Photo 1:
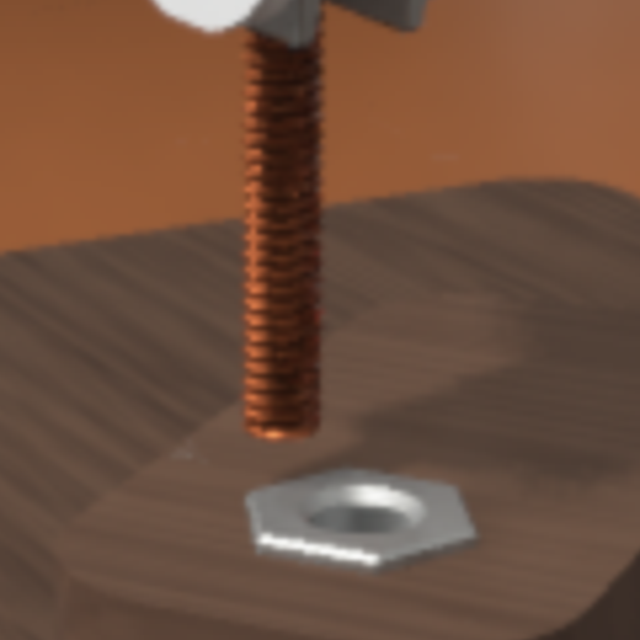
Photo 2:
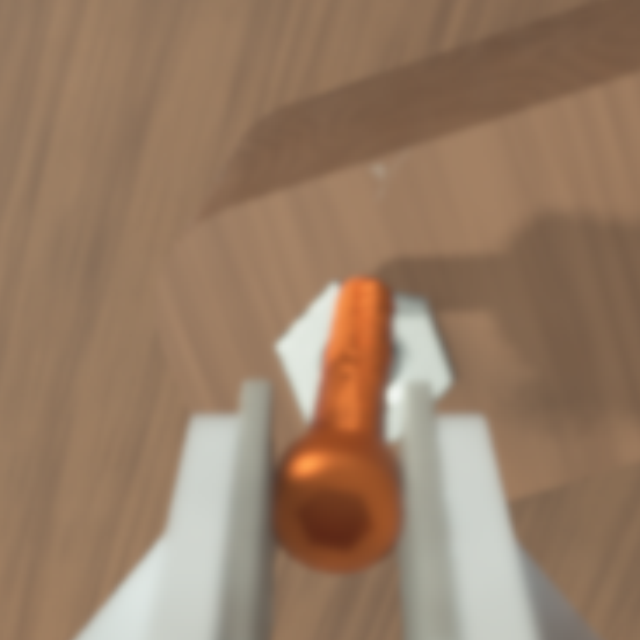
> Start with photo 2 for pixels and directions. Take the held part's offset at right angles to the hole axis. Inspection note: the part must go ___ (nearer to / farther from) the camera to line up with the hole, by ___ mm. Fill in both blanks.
Farther from, 8.1 mm
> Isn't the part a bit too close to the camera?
Yes
